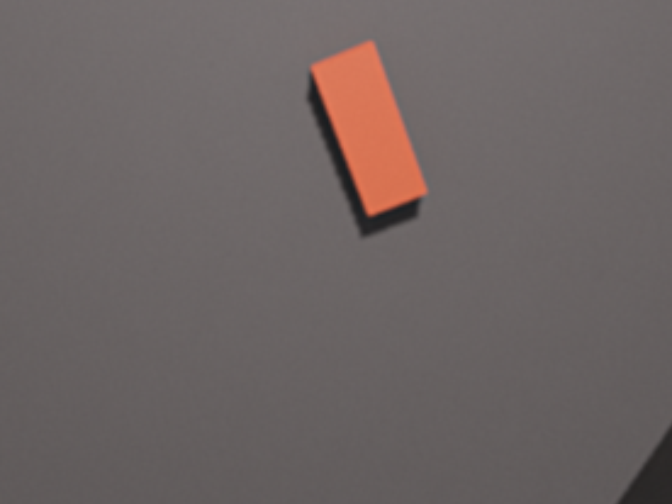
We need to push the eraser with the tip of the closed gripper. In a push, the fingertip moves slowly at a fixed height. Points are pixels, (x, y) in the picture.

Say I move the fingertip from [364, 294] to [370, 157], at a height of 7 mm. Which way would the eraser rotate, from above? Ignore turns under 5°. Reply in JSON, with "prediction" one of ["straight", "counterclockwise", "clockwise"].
{"prediction": "straight"}
